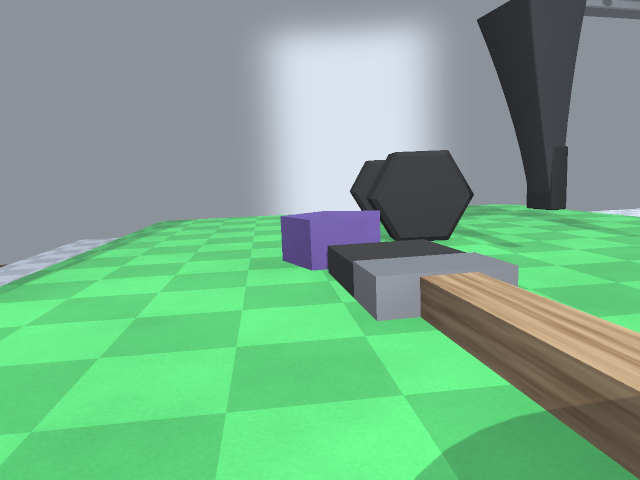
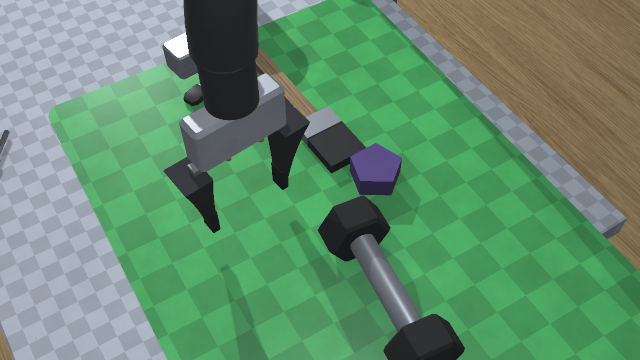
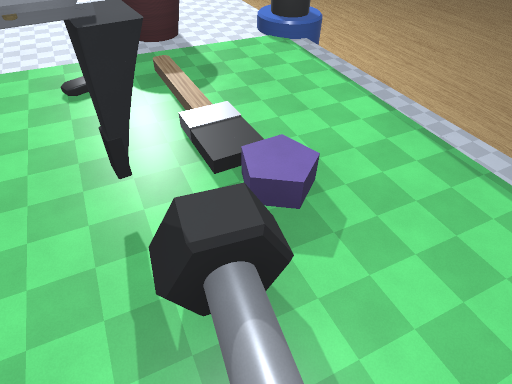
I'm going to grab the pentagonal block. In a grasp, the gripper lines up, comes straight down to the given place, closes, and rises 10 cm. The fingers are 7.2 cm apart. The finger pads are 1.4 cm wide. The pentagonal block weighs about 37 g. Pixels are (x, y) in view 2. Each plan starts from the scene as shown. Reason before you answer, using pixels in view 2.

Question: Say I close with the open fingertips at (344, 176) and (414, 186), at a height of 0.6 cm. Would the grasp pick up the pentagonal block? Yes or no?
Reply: Way in: clear.
The fingers overlap it by 1.7 cm from their tips.
Width at the pads: 4.6 cm
Once gripped, the pads press on it about 20° from head-on.
Weight: about 37 g
Center of mass: (375, 170), 0.9 cm horizontally from the middle of where it's gripped
The pads can hold that.
Answer: Yes

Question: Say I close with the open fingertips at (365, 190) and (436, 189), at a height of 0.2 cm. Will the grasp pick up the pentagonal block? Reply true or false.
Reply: Way in: a finger hits the pentagonal block at (365, 181).
Answer: false

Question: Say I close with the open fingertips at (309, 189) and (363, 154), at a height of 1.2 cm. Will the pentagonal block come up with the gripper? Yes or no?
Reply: Way in: a finger hits the pentagonal block at (365, 148).
Answer: No
